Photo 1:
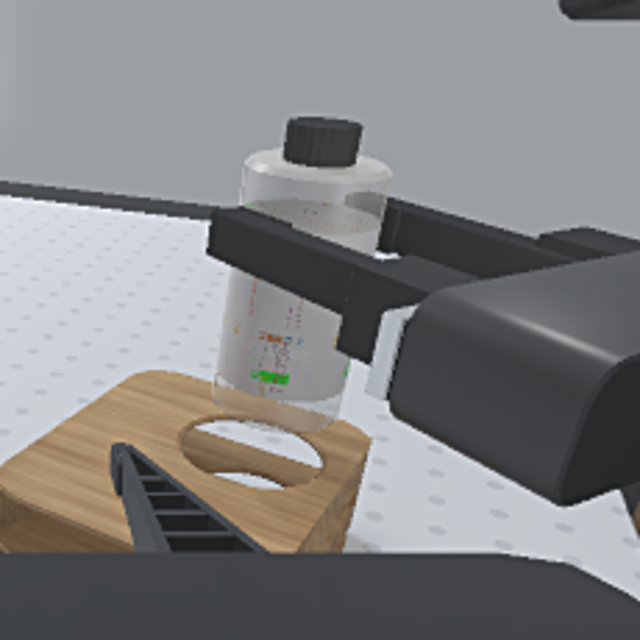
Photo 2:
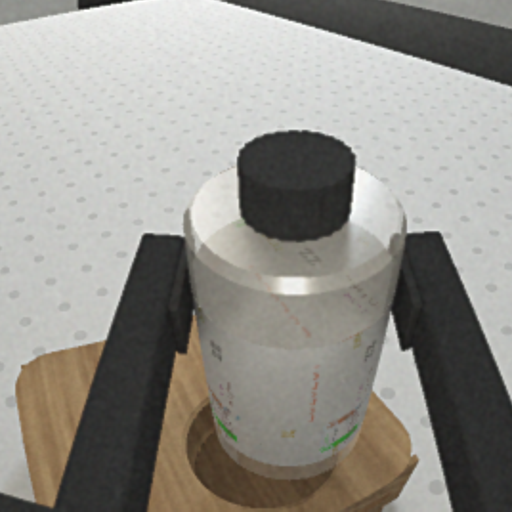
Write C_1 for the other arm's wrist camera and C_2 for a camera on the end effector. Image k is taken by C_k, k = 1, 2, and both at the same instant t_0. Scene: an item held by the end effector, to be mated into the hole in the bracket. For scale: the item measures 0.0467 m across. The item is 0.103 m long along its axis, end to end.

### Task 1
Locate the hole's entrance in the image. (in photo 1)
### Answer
(250, 448)
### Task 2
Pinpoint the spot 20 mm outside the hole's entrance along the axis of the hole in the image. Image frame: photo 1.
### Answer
(258, 402)
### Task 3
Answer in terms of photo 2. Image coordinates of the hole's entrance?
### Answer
(262, 441)
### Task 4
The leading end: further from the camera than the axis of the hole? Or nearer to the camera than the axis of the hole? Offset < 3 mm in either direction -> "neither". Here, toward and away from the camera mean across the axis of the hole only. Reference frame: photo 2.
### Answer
neither
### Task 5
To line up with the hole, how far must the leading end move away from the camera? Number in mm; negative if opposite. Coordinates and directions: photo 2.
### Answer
-0.3
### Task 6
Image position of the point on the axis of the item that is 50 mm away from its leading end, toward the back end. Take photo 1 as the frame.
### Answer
(296, 280)
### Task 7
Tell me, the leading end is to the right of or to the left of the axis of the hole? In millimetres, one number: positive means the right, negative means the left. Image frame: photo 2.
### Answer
8.5
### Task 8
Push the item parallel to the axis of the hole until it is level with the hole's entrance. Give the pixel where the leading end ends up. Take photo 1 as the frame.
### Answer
(267, 443)
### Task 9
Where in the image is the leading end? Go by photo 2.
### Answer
(288, 420)
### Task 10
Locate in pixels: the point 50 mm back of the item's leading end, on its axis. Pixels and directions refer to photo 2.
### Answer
(291, 330)
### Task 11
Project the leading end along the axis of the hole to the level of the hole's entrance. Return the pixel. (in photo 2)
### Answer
(287, 440)
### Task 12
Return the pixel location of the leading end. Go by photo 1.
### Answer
(273, 406)
